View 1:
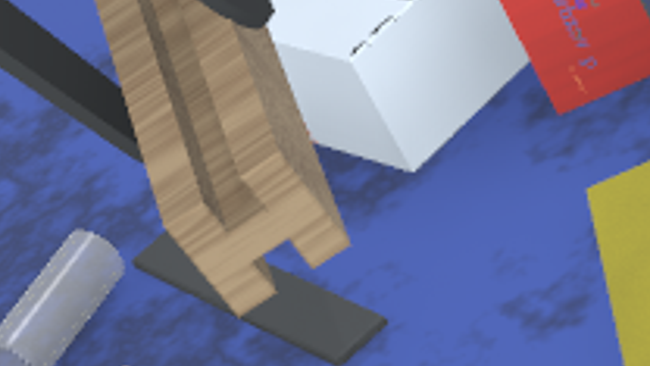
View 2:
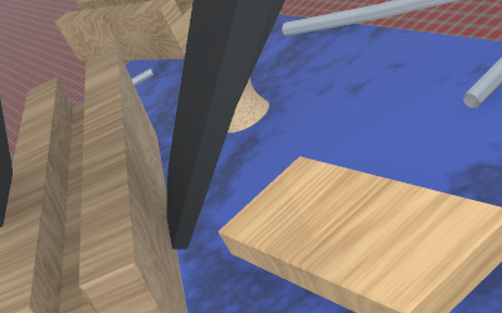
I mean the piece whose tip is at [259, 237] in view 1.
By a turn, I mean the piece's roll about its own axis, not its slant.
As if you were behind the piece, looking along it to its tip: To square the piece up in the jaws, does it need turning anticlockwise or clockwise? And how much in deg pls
Clockwise, 26°
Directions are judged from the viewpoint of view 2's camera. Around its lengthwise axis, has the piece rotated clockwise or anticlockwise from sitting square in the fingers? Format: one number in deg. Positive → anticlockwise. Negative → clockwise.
26
